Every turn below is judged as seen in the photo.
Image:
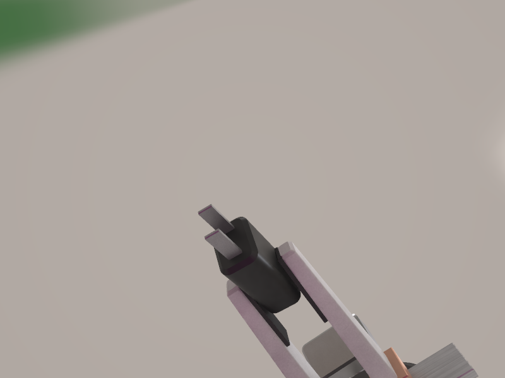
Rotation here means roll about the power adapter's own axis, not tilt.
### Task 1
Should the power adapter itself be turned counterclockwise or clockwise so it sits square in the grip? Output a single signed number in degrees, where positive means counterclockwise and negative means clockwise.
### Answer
6

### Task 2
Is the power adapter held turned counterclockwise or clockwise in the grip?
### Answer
clockwise
